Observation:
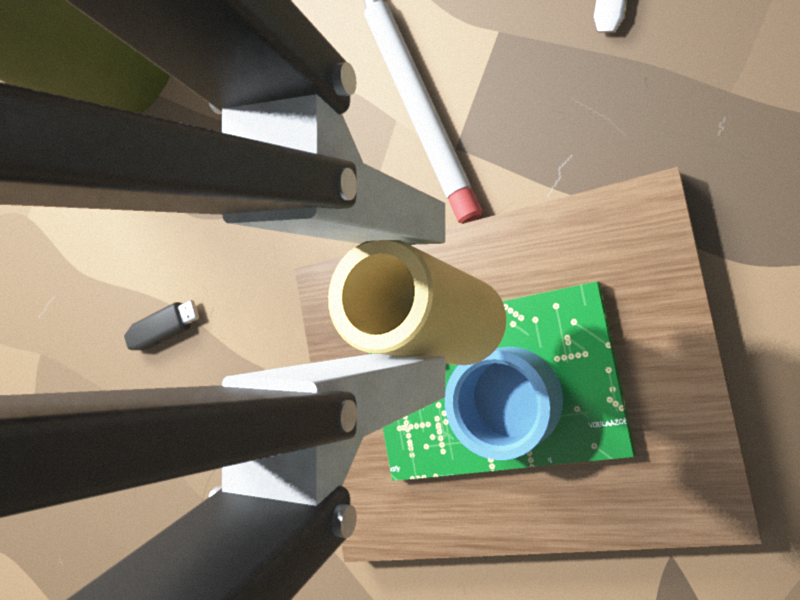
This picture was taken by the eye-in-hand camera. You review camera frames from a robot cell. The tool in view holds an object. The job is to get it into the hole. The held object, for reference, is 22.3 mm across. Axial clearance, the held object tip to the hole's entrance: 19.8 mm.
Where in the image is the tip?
[463, 321]

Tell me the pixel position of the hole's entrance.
[495, 405]

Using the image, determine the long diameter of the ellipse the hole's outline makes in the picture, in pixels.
85

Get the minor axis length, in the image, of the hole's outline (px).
78

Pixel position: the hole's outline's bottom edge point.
[506, 445]

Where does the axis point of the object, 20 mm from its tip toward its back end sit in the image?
[433, 311]

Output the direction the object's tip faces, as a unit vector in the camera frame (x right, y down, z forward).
[0.43, 0.13, 0.89]

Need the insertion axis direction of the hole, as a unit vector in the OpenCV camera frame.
[0.44, 0.00, 0.90]

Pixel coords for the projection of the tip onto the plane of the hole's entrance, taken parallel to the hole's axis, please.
[488, 319]

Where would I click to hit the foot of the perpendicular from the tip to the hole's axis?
[470, 415]

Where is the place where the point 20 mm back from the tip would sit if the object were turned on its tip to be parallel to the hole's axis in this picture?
[432, 323]

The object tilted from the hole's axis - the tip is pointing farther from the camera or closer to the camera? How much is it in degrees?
2° farther

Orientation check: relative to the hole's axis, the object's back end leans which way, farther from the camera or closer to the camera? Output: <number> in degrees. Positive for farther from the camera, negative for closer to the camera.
-2

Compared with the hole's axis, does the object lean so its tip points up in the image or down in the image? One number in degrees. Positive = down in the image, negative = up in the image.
7

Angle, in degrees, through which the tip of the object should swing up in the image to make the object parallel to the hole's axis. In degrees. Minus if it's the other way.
7
